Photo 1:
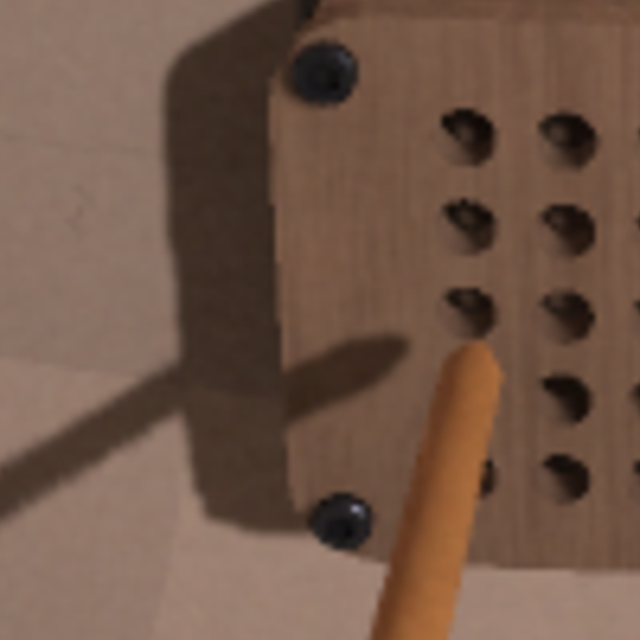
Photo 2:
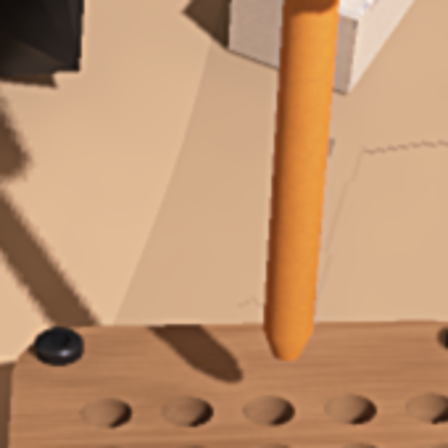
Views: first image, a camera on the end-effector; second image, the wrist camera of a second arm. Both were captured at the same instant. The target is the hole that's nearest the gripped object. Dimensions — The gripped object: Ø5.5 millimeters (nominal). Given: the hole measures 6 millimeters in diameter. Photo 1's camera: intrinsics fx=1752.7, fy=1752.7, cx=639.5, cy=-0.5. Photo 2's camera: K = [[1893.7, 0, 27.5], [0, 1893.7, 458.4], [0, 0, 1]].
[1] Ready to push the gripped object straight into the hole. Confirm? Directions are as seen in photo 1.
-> No. Move the gripped object 1.7 mm left and 1.7 mm away from the camera. Then guide it straight in.
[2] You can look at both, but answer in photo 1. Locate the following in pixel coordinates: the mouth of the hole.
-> [466, 313]
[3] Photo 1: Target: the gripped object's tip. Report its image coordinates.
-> [475, 355]
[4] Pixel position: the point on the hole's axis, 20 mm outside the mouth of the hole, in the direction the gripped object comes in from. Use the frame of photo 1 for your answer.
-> [438, 436]
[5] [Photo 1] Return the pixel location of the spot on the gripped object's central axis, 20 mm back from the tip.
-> [444, 488]
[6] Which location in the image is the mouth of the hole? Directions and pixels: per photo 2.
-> [268, 410]
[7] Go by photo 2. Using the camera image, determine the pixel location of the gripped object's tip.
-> [286, 353]
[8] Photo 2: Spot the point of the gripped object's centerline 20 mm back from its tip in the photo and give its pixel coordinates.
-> [297, 195]
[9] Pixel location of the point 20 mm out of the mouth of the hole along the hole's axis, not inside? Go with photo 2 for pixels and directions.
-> [276, 262]
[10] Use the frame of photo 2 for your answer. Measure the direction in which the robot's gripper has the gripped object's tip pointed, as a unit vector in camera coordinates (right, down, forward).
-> [0.02, 0.80, 0.60]
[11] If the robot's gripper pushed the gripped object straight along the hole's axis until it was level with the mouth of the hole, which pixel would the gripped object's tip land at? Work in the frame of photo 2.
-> [282, 420]
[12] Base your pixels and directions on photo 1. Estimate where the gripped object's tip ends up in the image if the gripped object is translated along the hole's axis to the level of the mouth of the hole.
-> [486, 302]
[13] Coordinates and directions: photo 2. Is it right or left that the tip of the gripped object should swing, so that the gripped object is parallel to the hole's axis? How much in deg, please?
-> 1° right
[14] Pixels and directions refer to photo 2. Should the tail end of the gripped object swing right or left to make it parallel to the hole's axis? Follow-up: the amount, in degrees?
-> 1° left
